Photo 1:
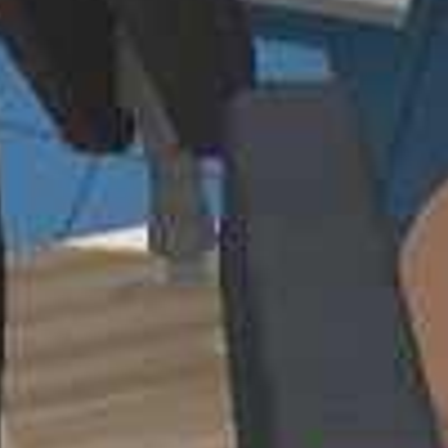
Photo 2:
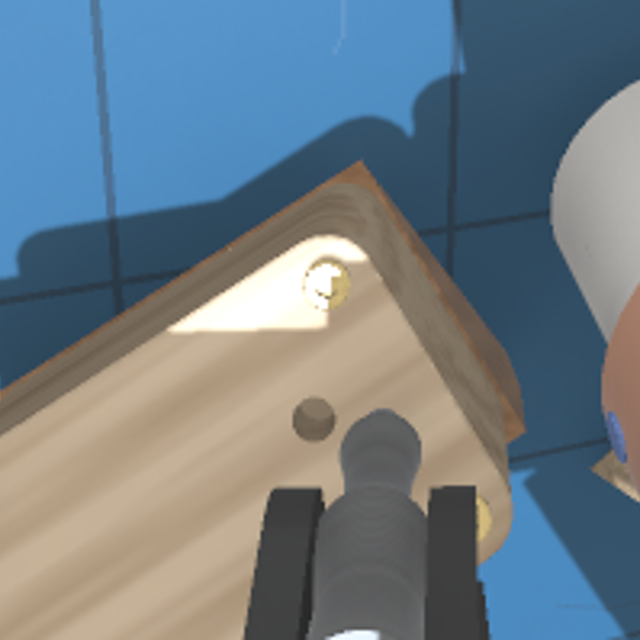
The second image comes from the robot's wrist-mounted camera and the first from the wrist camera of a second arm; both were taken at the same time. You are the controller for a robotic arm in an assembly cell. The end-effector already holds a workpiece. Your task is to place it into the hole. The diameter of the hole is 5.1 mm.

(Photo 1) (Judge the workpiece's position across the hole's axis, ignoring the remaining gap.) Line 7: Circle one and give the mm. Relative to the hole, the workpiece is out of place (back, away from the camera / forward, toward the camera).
Forward, toward the camera, 3.7 mm
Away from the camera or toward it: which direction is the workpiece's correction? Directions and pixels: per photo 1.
Away from the camera.
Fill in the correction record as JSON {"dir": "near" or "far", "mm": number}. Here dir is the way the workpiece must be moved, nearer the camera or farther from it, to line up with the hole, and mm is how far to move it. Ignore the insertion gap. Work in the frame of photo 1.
{"dir": "far", "mm": 3.7}
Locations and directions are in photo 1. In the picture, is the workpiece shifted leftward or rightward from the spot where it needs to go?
It's shifted rightward.
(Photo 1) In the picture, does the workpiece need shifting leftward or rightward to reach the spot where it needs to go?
It needs shifting leftward.
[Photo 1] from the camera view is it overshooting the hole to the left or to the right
to the right
